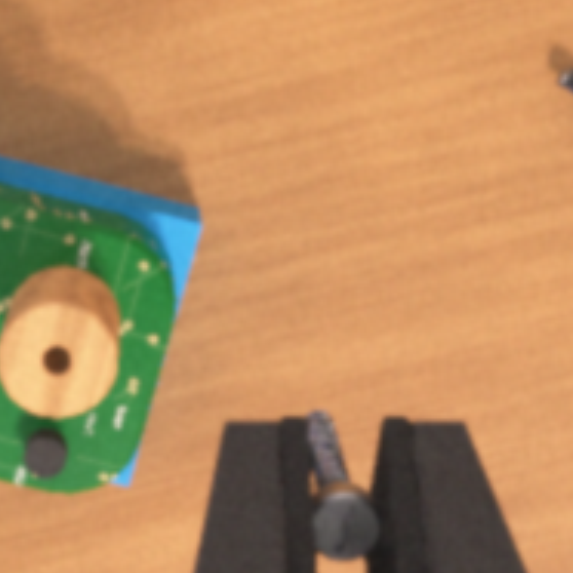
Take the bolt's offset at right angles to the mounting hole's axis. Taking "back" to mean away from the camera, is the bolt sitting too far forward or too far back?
too far forward
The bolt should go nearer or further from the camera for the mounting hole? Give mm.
Further, 2 mm.
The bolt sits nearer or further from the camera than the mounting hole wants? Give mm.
Nearer, 2 mm.
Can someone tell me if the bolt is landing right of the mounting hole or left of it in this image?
It's landing right of it.
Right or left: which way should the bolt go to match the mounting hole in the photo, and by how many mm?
Left, 26 mm
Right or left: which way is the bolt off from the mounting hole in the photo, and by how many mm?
Right, 26 mm
